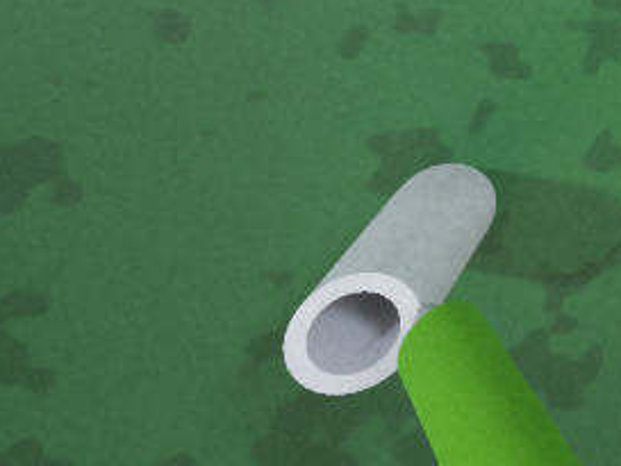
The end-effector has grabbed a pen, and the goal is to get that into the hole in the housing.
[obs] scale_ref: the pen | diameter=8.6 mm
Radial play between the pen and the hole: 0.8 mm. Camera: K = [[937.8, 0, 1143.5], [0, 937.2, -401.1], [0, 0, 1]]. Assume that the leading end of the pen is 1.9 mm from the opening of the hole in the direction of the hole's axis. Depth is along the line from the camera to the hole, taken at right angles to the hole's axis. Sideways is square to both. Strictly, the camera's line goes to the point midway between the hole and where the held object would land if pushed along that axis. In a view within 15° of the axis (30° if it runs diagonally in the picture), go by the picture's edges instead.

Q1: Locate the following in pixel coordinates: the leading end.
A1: (422, 307)

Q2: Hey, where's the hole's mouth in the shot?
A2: (353, 333)

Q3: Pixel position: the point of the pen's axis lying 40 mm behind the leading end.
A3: (501, 452)

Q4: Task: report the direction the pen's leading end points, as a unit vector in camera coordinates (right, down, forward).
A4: [-0.72, 0.14, 0.68]

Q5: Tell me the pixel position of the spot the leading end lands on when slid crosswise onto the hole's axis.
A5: (346, 343)

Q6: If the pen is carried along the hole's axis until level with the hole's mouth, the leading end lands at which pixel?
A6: (428, 297)

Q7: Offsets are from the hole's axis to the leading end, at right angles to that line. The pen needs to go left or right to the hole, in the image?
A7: Left

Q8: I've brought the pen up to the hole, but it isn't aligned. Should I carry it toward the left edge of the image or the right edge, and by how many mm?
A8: The left edge, 5.3 mm

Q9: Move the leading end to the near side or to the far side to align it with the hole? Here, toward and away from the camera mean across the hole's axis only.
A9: far side

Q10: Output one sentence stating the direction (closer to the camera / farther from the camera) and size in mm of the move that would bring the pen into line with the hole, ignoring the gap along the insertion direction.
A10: Move it 6.7 mm farther from the camera.

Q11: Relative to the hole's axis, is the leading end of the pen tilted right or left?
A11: left

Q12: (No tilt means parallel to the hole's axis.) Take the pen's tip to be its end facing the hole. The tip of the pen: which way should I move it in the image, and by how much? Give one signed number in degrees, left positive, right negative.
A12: -21°

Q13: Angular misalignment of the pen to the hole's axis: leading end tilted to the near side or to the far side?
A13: far side

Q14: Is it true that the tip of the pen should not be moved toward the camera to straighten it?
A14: No
